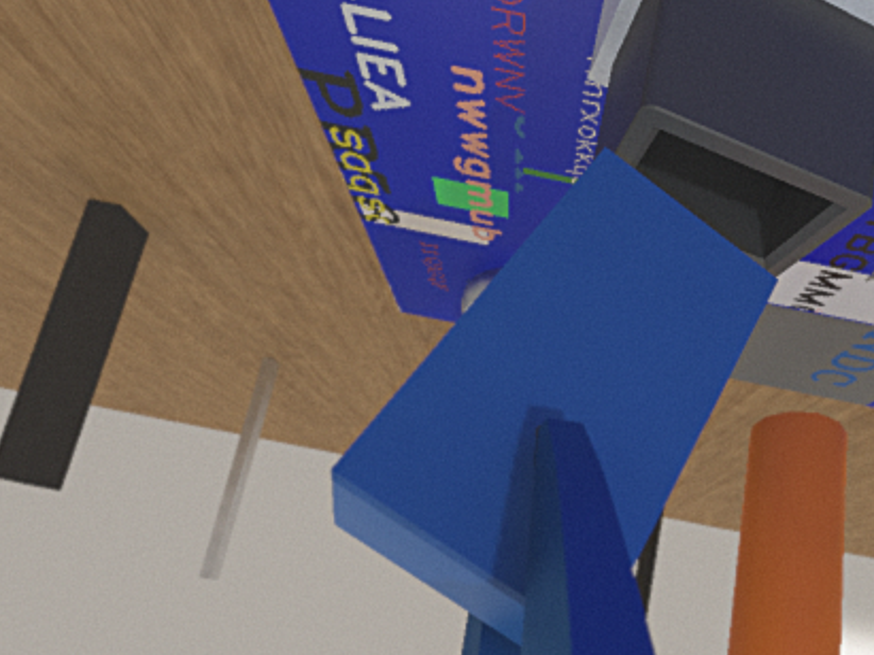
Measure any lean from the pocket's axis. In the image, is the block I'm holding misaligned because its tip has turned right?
Yes
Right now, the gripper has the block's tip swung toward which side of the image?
Right
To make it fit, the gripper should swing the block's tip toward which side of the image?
Left
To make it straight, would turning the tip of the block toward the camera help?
Yes
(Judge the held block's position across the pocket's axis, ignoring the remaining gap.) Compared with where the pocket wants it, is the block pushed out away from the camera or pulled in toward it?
Pulled in
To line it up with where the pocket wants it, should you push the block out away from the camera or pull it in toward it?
Push out
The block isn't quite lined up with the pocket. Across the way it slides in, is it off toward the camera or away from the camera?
toward
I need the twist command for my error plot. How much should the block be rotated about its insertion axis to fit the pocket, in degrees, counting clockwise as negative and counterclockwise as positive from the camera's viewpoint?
-2°
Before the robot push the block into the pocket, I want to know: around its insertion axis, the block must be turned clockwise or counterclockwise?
Clockwise
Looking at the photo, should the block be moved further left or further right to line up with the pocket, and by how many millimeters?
Further right, 9.5 mm
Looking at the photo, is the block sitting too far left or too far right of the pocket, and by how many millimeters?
Too far left, 9.5 mm
